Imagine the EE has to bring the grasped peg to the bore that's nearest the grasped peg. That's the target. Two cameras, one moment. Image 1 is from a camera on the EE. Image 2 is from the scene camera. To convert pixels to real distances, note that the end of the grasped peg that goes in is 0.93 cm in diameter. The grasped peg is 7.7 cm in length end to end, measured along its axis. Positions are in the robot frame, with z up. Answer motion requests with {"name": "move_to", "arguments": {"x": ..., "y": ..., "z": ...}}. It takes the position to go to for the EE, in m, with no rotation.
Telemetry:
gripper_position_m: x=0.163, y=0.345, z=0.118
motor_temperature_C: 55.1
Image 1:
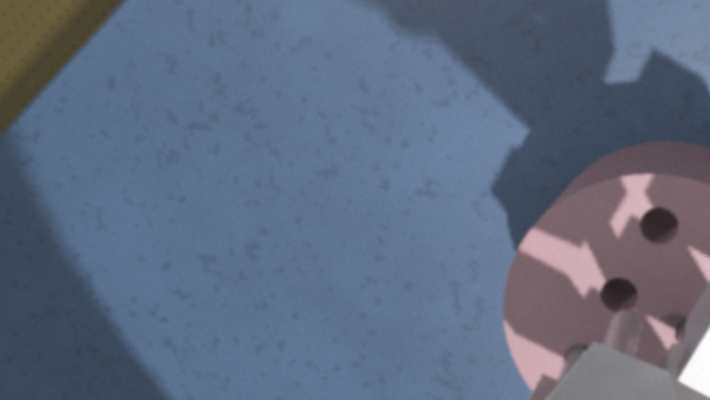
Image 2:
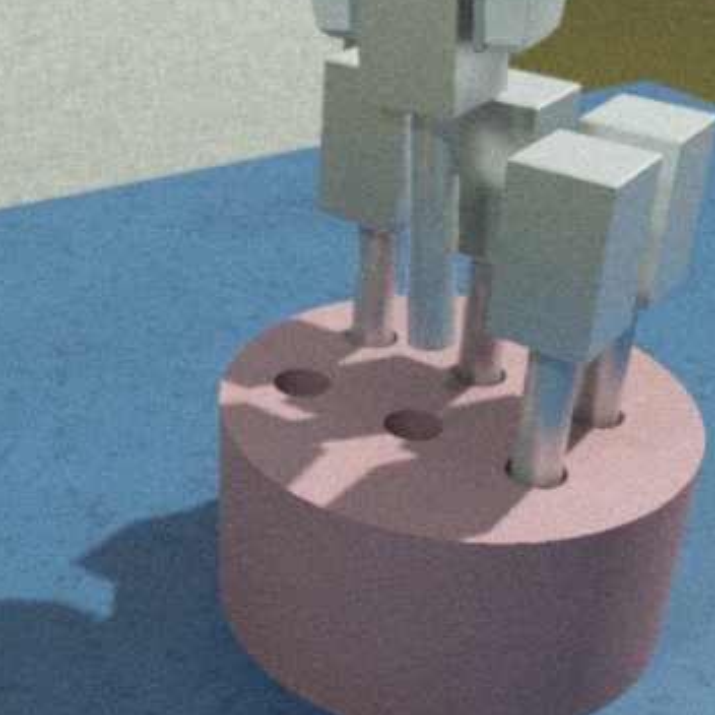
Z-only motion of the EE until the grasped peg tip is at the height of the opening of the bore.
{"name": "move_to", "arguments": {"x": 0.163, "y": 0.345, "z": 0.102}}
